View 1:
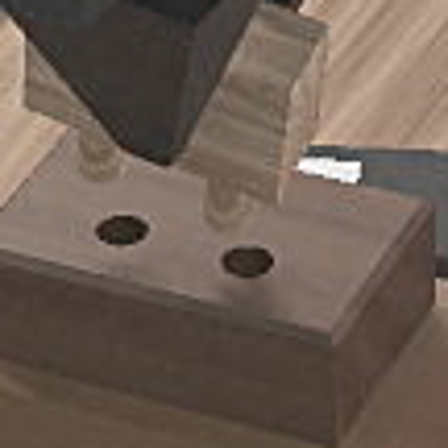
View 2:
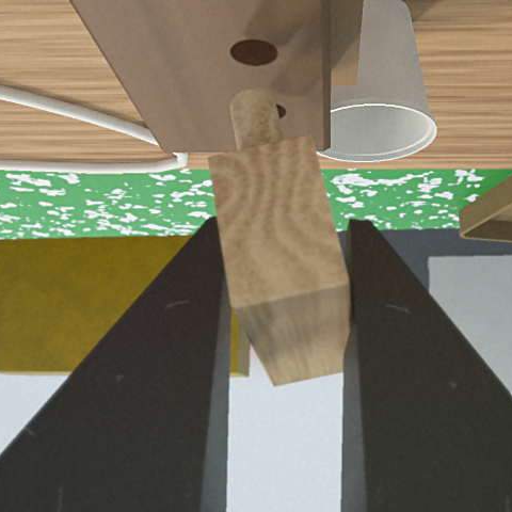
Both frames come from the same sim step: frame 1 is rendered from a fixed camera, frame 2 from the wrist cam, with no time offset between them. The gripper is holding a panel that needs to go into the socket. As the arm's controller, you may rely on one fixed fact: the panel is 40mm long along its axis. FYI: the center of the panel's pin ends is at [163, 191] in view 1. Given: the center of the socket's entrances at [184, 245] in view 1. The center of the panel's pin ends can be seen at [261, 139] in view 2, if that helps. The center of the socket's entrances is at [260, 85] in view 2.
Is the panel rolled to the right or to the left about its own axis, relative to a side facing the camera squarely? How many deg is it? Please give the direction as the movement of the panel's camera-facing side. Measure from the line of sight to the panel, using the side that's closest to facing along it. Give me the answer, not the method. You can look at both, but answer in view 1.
20° left
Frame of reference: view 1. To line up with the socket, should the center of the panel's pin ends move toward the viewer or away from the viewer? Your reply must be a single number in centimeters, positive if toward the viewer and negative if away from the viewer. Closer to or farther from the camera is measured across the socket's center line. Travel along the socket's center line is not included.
0.1
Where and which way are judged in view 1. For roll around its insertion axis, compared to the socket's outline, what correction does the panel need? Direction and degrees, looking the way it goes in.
Clockwise 2°
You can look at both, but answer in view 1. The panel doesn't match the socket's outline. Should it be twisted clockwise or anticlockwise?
clockwise
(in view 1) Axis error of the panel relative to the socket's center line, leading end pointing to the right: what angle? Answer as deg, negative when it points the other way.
-5
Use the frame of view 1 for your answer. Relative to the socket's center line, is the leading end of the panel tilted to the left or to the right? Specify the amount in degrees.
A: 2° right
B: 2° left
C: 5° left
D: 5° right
C
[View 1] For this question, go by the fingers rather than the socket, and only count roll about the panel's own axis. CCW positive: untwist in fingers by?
-7°
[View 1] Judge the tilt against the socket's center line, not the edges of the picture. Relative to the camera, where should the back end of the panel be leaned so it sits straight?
Away from the camera
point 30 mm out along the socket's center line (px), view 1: [176, 76]
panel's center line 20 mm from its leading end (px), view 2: [280, 233]
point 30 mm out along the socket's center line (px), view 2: [256, 246]
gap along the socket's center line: 0.9 cm
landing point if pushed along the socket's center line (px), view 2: [262, 93]
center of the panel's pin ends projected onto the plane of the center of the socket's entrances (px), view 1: [166, 241]
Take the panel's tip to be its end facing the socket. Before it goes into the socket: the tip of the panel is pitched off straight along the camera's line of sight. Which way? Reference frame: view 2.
Away from the lens
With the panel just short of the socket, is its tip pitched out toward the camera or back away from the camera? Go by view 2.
Back away from the camera
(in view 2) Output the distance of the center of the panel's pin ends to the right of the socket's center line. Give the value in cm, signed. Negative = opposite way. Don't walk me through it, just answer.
0.0
